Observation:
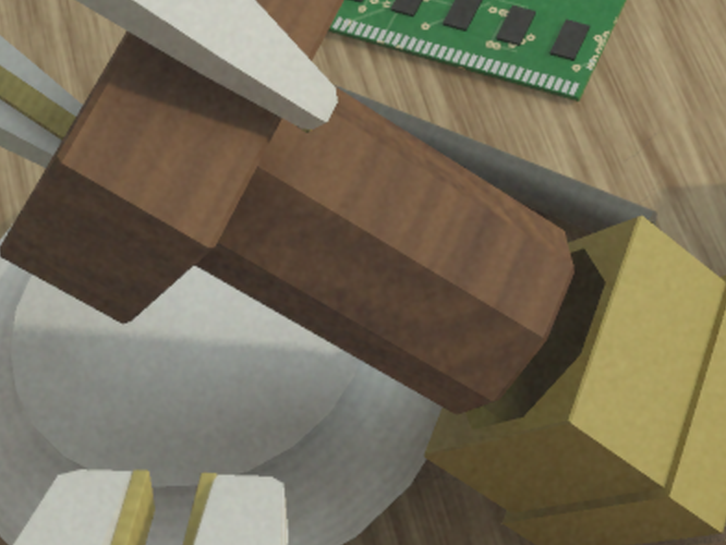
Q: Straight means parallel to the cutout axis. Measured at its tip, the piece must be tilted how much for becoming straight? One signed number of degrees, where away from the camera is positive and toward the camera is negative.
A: +8°
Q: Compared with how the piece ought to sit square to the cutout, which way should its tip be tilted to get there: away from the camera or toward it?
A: Away from the camera
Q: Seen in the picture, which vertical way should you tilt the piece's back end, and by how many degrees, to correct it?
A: Up, 4°
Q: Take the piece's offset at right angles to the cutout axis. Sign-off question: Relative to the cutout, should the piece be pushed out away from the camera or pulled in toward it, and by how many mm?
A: In toward the camera, 1.2 mm
